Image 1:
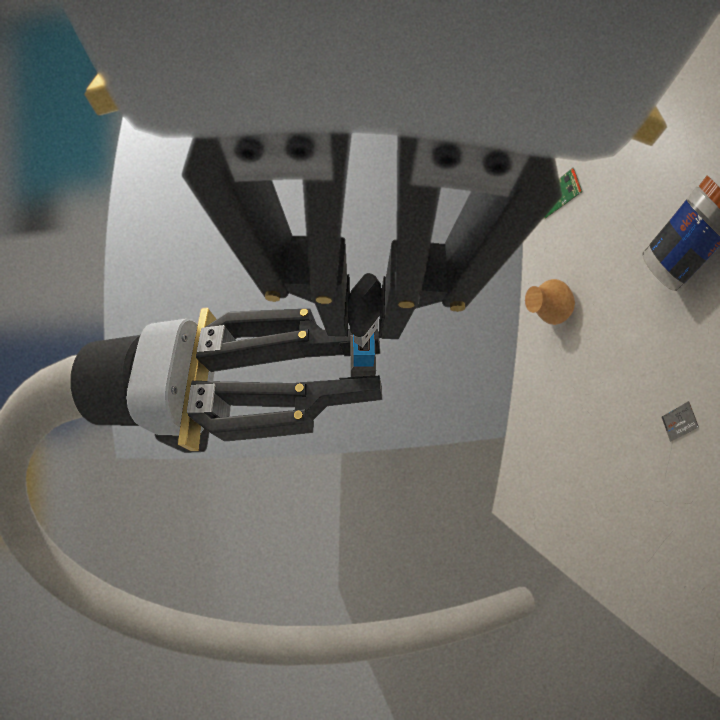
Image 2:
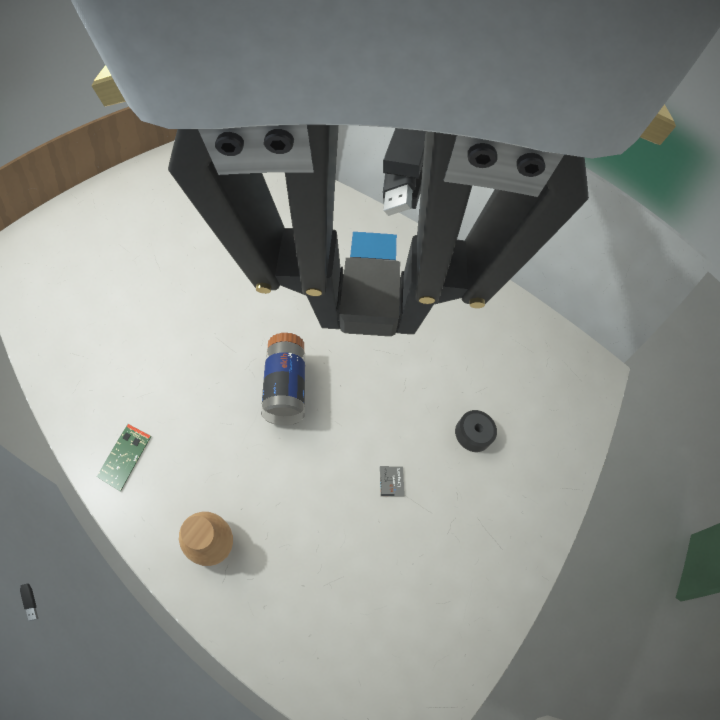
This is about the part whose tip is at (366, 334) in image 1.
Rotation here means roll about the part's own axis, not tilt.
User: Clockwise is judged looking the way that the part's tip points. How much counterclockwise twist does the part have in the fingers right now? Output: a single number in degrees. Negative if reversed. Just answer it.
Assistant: -31.7
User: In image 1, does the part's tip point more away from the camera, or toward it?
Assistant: Away
